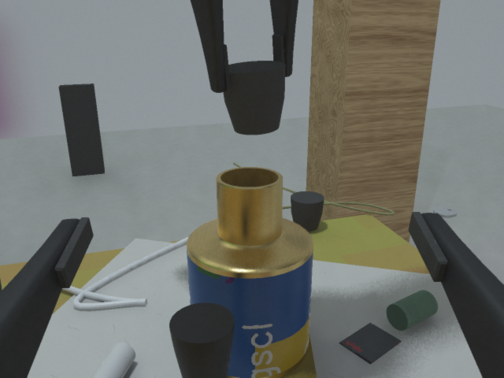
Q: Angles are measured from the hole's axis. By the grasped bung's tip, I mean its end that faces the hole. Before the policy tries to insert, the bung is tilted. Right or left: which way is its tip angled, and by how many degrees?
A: Right, 4 degrees
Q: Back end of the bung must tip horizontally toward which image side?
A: Right
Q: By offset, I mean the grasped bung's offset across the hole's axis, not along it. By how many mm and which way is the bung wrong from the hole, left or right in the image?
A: 4 mm right
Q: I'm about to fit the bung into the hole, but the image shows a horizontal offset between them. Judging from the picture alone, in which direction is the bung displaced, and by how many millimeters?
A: Right, 4 mm.
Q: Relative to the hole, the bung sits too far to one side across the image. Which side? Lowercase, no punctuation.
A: right
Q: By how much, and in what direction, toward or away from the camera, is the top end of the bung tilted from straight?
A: 4° toward the camera
